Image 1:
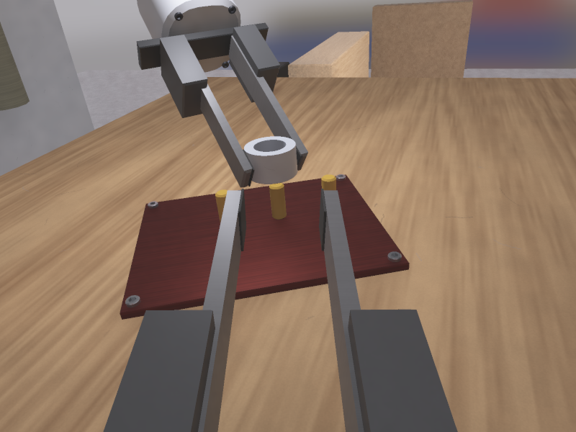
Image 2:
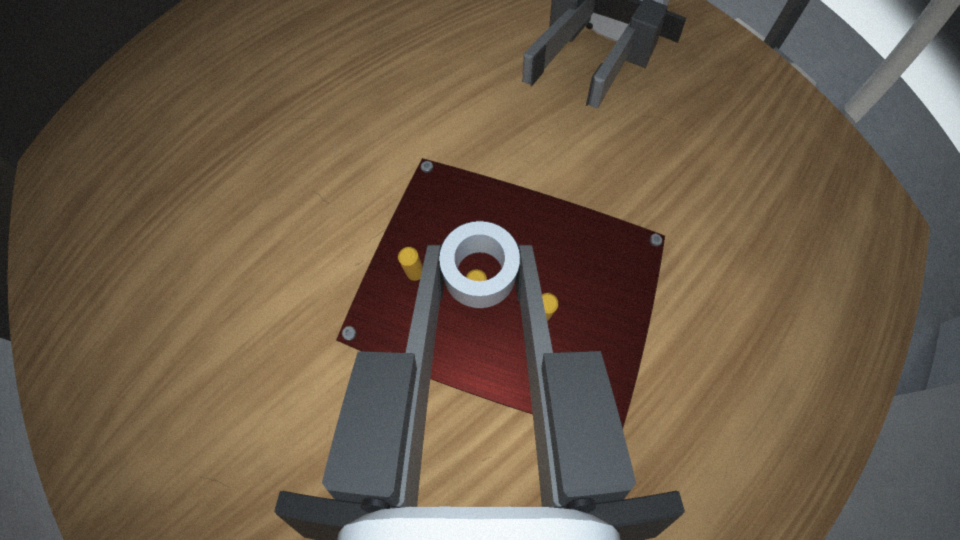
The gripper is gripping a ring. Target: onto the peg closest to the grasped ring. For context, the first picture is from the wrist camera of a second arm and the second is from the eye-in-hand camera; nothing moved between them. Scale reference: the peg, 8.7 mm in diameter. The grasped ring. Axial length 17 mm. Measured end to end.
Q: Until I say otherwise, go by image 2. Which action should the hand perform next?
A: It's lined up and straight, so slide it straight on.

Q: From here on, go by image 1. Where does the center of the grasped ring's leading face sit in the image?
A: [272, 173]

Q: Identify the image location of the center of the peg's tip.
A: [276, 184]

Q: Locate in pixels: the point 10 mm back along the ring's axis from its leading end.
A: [270, 156]

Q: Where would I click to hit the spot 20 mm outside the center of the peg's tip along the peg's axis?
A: [273, 152]

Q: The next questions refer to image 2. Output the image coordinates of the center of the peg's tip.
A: [476, 278]

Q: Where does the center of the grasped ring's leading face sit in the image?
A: [479, 273]

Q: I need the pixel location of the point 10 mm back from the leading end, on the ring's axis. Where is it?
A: [479, 264]

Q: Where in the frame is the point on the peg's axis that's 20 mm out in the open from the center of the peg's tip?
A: [475, 260]

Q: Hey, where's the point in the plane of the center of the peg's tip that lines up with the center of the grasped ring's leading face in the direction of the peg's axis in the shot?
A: [479, 279]

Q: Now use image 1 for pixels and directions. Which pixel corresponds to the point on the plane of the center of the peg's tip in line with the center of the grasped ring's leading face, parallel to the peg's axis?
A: [273, 185]
